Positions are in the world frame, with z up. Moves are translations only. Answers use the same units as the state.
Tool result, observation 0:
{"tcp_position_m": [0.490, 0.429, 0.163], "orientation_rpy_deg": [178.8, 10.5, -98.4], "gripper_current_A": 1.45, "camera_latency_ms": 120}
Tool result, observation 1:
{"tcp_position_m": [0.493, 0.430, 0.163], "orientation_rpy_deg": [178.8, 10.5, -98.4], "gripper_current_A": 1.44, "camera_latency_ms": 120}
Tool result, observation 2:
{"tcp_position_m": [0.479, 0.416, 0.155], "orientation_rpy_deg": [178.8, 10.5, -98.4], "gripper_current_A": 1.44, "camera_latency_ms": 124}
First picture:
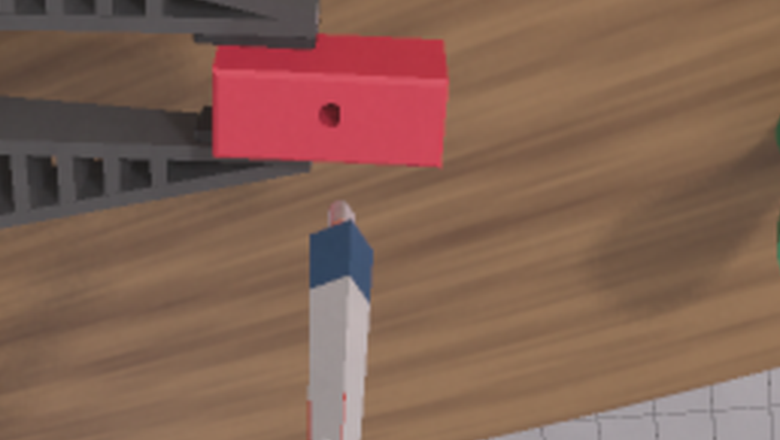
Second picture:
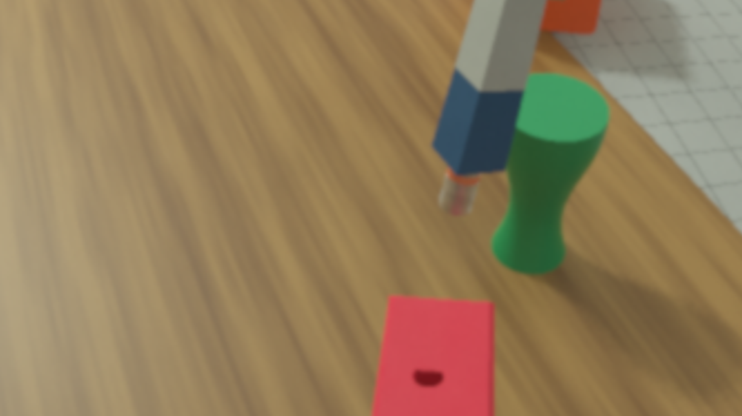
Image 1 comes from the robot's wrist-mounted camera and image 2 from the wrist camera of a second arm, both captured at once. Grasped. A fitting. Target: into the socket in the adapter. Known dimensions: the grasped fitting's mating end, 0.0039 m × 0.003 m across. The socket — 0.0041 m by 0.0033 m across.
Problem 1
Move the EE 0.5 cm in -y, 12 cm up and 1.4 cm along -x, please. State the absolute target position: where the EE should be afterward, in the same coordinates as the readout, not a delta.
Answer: [0.465, 0.411, 0.275]
